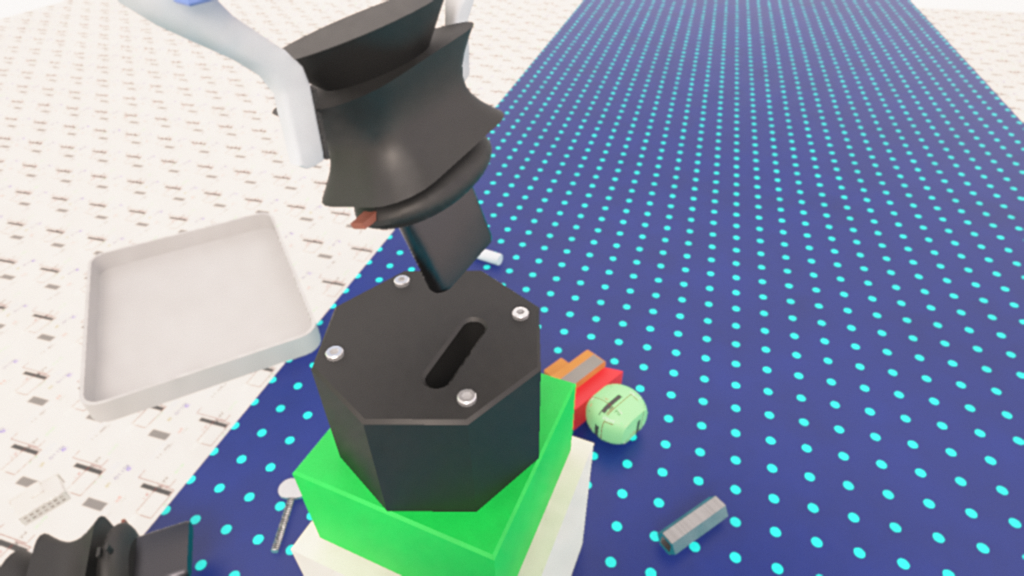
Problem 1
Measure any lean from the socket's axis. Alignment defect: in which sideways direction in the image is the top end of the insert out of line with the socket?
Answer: Left
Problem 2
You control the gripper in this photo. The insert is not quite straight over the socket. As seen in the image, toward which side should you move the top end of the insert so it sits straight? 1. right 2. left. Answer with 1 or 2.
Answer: 1
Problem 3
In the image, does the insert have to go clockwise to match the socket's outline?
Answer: No.
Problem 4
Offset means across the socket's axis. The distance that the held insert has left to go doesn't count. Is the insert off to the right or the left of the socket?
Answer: It's off to the right.
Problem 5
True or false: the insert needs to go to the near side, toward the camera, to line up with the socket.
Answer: True
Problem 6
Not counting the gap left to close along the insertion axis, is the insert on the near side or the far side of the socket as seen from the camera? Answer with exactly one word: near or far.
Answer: far
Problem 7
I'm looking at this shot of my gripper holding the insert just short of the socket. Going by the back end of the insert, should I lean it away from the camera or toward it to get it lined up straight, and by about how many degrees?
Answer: Toward the camera, 6°
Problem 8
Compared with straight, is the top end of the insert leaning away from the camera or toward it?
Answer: Away
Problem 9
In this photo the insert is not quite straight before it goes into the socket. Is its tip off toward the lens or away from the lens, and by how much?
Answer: Toward the lens, 6°
